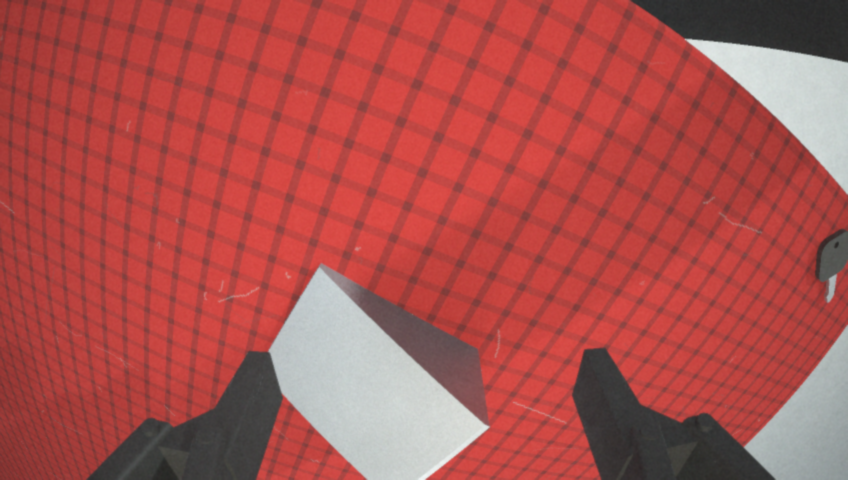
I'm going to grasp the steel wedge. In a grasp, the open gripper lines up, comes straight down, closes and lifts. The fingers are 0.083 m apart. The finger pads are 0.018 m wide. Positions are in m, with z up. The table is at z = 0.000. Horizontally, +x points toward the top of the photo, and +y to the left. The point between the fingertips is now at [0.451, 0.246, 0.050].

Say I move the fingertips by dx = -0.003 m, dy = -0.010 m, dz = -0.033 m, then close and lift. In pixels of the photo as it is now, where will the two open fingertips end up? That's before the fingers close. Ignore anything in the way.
[333, 316] and [576, 312]

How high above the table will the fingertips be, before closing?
0.016 m

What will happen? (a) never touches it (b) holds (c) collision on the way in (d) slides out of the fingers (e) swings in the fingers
d
